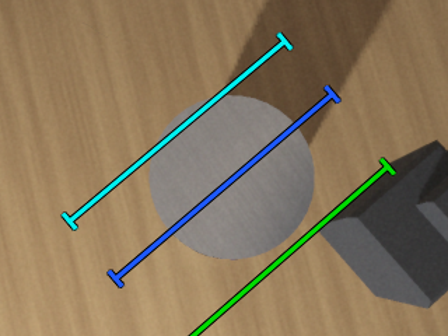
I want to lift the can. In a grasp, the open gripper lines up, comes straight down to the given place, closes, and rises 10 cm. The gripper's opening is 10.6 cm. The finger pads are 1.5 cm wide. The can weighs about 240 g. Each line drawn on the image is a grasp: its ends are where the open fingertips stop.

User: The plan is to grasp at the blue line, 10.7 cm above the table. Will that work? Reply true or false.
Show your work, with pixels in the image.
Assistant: Open fingertips: (115, 278) and (332, 94)
Way in: clear.
The fingers overlap it by 2.7 cm from their tips.
Width at the pads: 5.2 cm
Once gripped, the pads press on it head-on.
Weight: about 240 g
Center of mass: (223, 198), 0.1 cm horizontally from the middle of where it's gripped
The pads can hold that.
Answer: true
